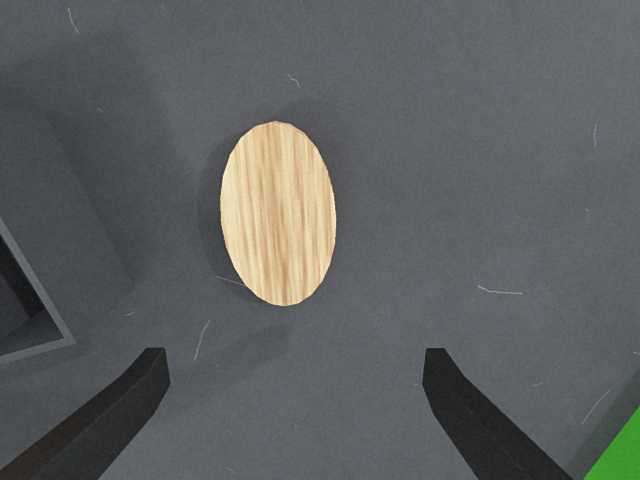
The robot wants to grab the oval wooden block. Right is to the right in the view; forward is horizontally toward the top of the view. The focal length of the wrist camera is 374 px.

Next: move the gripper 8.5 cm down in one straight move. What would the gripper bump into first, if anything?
The table
